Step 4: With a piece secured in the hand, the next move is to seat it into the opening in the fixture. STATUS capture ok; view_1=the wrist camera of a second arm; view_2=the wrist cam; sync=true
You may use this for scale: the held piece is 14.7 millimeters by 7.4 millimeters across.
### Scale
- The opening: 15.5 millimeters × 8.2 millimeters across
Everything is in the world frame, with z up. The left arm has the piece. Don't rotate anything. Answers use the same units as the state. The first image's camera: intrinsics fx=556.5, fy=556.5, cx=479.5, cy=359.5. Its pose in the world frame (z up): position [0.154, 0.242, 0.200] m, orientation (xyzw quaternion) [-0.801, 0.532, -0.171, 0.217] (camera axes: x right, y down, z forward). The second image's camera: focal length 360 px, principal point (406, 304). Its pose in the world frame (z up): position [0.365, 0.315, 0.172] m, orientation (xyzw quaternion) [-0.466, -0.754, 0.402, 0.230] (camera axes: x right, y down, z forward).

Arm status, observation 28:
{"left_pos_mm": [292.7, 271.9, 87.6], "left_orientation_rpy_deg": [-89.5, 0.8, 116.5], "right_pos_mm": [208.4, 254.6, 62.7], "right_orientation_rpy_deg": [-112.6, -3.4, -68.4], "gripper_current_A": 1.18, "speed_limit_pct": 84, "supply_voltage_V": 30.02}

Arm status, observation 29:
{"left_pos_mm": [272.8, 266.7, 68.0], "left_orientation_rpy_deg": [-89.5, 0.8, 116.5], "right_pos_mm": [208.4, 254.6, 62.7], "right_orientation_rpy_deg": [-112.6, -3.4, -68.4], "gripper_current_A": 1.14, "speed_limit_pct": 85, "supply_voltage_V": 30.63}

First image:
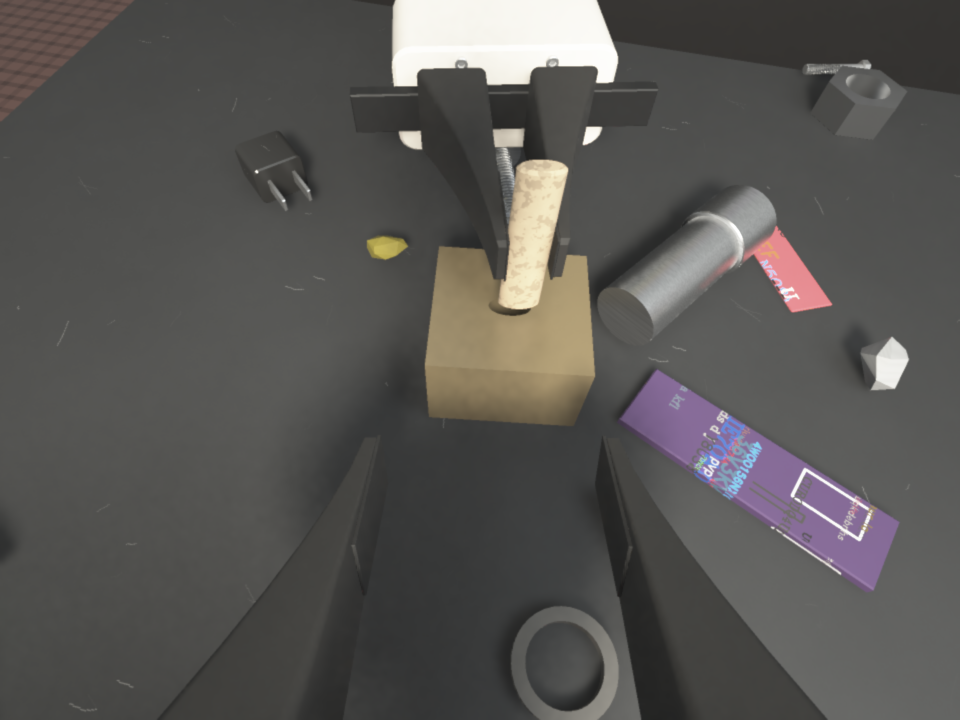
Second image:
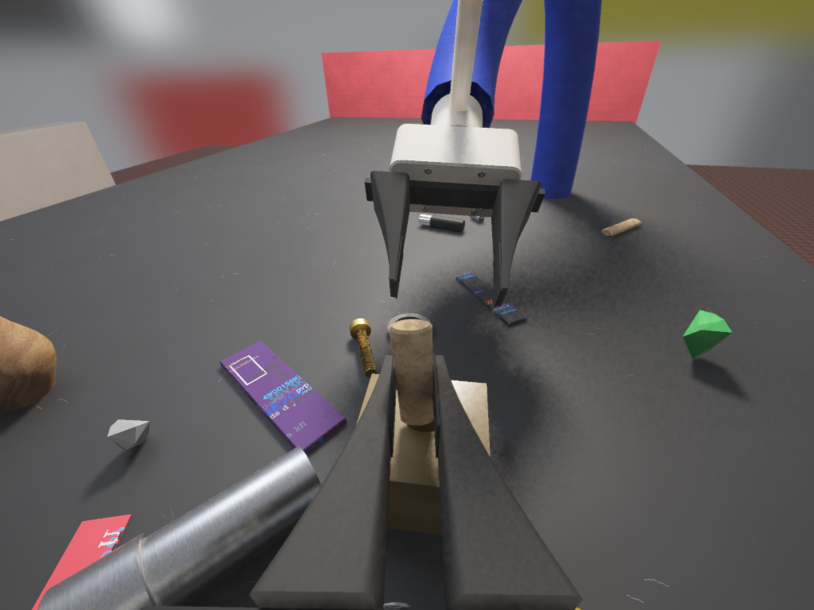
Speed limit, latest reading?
85%
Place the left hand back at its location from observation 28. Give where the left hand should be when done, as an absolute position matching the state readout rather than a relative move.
[292.7, 271.9, 87.6]
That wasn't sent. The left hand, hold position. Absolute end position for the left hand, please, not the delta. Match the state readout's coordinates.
[272.8, 266.7, 68.0]
